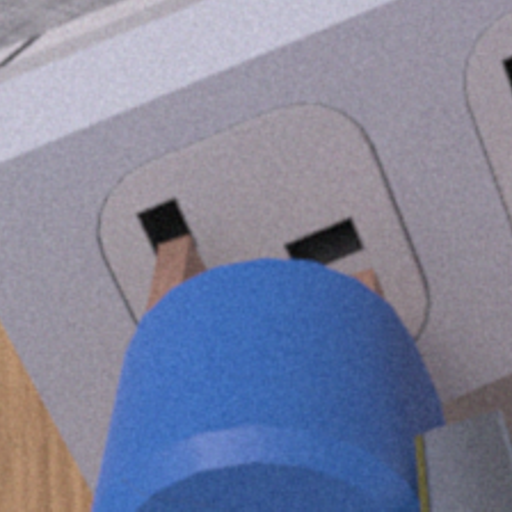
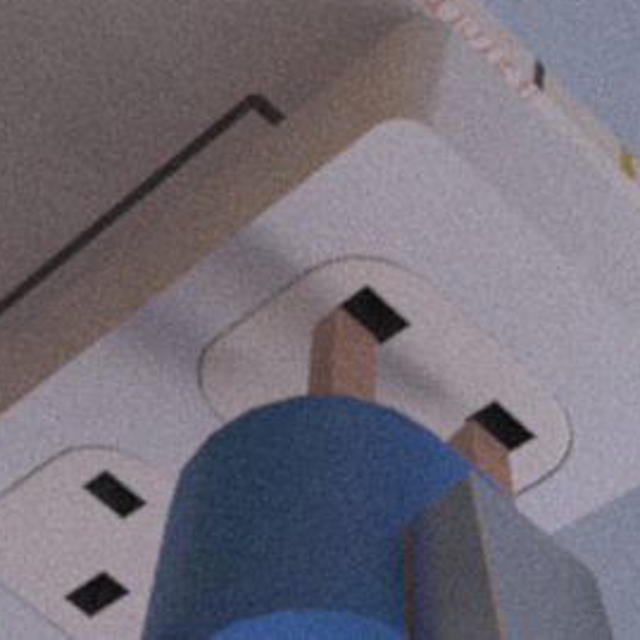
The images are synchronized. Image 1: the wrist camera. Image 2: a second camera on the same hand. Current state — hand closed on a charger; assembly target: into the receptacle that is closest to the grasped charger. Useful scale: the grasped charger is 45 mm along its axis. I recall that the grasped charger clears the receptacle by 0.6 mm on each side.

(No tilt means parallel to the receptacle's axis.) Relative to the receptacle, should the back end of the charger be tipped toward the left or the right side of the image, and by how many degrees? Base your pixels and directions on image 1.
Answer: Toward the right side, 11 degrees
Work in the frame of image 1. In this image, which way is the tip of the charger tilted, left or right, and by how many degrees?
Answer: Right, 11 degrees
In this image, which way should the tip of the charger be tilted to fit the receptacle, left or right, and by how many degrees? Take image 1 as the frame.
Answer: Left, 11 degrees
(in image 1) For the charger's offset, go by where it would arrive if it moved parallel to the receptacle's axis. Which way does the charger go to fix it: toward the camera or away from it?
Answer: Toward the camera, 2 mm.
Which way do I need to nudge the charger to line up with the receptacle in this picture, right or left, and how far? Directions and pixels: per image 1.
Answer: Left, 1 mm
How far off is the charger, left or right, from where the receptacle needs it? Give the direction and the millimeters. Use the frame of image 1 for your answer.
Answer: 1 mm right
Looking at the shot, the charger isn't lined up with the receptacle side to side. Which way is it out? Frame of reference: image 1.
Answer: Right
